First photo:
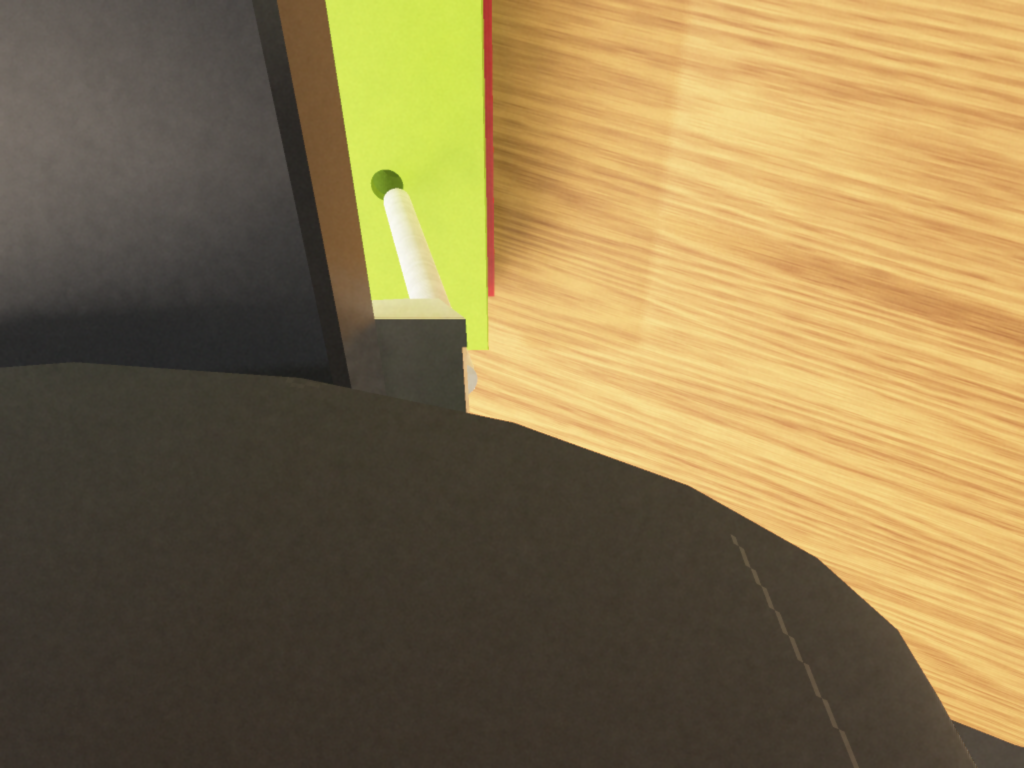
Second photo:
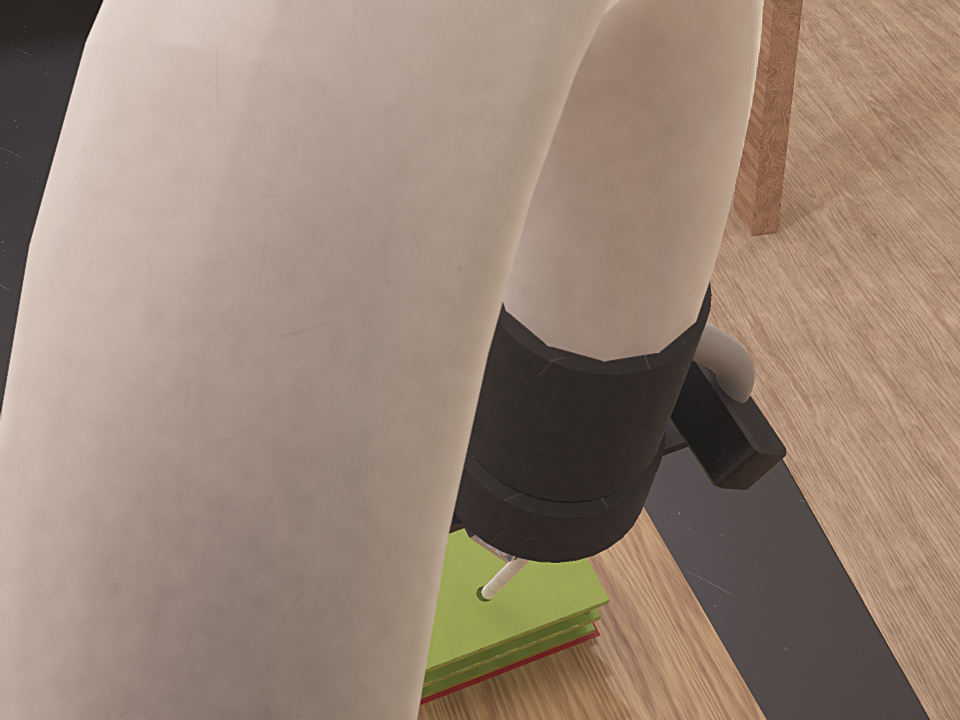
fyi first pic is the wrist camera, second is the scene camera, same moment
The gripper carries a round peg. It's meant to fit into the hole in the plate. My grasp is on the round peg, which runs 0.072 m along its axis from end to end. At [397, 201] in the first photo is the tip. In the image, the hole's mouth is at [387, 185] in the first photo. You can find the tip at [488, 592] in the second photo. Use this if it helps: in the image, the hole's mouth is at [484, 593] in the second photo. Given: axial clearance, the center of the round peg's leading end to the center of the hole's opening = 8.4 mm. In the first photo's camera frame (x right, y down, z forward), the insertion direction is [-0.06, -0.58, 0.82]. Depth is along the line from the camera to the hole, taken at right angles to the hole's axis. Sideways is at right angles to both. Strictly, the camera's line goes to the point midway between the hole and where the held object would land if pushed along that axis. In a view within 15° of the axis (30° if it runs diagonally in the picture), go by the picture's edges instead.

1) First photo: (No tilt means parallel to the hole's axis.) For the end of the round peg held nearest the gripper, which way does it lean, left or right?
right
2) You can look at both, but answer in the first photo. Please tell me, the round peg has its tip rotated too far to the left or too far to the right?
Too far to the left.
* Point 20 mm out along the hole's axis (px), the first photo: [376, 216]
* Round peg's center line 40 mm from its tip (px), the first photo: [422, 278]
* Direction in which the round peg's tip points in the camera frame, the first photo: [-0.26, -0.56, 0.79]
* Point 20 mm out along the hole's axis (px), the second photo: [491, 574]
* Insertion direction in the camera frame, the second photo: [-0.14, 0.55, 0.83]
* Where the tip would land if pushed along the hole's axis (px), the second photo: [485, 600]
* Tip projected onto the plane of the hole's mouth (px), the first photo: [400, 189]
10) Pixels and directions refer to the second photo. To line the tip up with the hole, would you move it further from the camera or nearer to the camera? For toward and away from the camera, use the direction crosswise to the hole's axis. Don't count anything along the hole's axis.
Further
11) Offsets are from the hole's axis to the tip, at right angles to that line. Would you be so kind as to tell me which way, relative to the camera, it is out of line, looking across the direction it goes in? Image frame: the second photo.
Toward the camera
